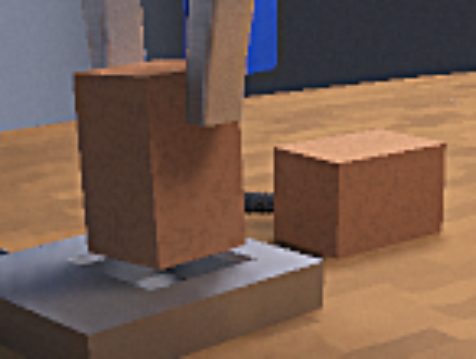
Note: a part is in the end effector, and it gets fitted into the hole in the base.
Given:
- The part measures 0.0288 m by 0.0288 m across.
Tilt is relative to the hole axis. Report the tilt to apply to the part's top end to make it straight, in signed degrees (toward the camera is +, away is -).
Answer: +3°

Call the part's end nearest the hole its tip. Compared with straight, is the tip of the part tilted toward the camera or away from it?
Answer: The tip is tilted 3° toward the camera.

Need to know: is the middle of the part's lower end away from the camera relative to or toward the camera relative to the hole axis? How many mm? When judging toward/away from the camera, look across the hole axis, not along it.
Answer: Unclear from this view: somewhere between 5.0 mm toward and 7.0 mm away. A closer look or another angle would help.

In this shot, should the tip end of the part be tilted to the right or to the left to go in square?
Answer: It should be tilted to the left.

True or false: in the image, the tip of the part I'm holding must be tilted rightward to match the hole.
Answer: False

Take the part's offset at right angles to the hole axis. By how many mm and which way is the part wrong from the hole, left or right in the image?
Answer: 1.7 mm right

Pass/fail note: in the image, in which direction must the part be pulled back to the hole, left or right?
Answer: Left

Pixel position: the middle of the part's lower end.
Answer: [166, 248]

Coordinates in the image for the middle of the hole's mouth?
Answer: [160, 258]

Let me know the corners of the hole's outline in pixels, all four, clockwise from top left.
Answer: [75, 258], [167, 234], [245, 258], [152, 286]

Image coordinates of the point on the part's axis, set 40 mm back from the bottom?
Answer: [155, 92]

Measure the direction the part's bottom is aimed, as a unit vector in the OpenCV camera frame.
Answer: [0.05, 0.95, 0.32]

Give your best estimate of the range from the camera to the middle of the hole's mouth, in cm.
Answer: 30.2 cm

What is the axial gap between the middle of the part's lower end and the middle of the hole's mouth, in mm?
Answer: 3.5 mm

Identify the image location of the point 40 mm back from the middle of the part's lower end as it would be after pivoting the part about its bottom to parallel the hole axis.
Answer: [162, 93]

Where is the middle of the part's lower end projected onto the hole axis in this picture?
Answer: [159, 245]

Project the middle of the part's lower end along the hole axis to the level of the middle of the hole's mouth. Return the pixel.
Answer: [167, 261]
